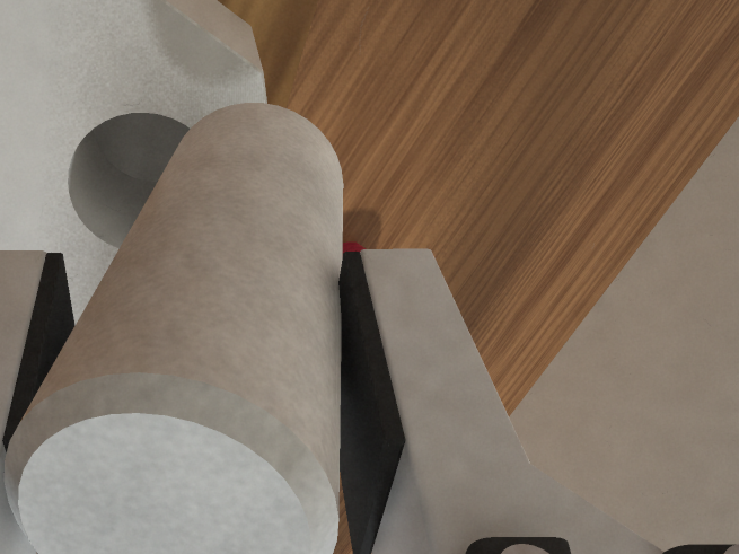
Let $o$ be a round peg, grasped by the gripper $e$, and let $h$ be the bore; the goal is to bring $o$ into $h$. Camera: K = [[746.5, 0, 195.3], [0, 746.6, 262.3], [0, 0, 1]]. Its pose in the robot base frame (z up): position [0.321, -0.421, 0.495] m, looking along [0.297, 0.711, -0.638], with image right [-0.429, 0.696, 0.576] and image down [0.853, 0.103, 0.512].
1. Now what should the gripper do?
Tilt the round peg's rear end 10° to the right, pivoting on its tip. Shift the round peg 18.7 mm to the left and 7.0 mm away from the viewer. Then guide it straight in.
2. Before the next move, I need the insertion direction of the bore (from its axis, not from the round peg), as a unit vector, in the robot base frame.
[-0.16, 0.57, -0.80]
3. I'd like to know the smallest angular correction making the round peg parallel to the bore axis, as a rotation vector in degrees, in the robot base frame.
[-9, -4, -1]
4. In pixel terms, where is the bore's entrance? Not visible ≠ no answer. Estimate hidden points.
(144, 186)
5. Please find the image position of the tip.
(256, 182)
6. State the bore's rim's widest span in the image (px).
153
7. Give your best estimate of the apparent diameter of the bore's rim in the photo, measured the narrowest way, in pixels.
139
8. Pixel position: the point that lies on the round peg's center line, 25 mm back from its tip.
(235, 257)
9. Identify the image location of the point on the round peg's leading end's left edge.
(184, 176)
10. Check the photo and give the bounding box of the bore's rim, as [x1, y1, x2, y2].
[67, 113, 219, 252]
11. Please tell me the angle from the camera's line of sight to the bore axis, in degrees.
24
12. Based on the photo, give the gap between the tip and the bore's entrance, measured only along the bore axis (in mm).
13.9
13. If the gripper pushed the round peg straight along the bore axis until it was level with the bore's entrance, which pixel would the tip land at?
(250, 151)
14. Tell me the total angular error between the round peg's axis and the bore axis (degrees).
10
